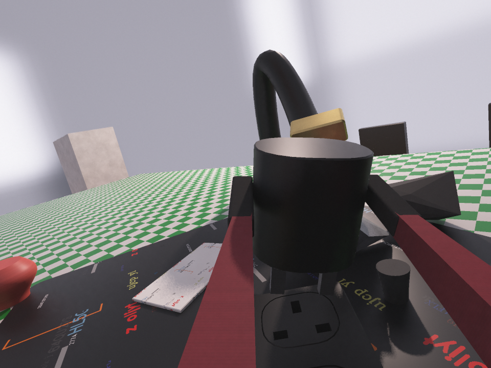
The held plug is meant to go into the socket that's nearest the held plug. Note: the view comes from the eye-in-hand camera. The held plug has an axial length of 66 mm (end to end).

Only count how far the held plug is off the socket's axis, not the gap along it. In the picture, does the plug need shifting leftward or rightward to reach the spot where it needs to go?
It needs shifting leftward.
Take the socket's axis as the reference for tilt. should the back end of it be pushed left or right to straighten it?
left
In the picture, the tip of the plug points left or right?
left
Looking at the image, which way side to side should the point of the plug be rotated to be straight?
Right
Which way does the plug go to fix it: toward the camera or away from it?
Away from the camera, 6.0 mm.
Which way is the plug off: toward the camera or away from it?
Toward the camera, 6.0 mm.
